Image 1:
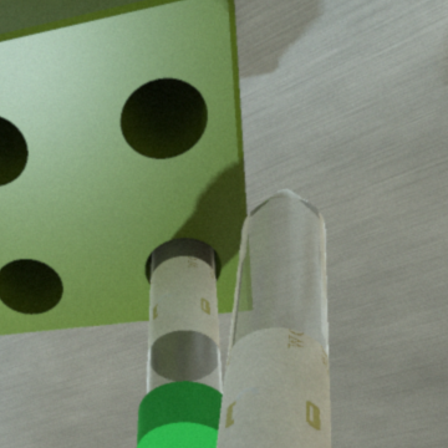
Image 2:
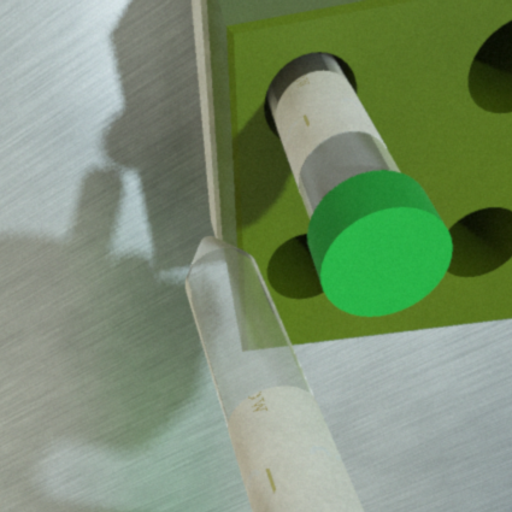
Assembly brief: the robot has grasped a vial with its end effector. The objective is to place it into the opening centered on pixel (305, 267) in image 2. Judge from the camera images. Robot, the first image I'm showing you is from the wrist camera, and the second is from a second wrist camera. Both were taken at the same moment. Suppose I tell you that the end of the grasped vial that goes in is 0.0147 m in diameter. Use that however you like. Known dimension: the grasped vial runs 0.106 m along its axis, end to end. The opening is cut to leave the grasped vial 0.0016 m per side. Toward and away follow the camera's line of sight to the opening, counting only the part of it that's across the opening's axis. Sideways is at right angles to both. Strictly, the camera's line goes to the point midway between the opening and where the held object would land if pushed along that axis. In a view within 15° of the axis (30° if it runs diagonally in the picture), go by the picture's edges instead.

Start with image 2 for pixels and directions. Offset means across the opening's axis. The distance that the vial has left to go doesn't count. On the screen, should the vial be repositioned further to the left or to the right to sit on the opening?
It should be repositioned further to the right.
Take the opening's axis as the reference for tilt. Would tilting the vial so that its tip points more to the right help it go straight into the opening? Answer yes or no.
yes
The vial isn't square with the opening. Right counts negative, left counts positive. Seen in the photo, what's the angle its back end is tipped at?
-6°
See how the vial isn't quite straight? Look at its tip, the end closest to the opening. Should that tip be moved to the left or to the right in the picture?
Right
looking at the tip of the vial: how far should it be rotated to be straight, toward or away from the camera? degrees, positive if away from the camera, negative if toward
+4°
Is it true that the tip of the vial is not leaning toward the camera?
No
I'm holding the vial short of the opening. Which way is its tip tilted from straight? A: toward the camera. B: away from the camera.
A
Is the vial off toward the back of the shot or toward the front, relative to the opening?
Toward the front
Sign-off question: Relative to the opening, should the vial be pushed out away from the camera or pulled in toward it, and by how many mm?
Out away from the camera, 19.9 mm
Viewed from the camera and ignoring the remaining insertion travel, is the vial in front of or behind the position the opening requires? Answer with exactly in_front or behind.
in_front
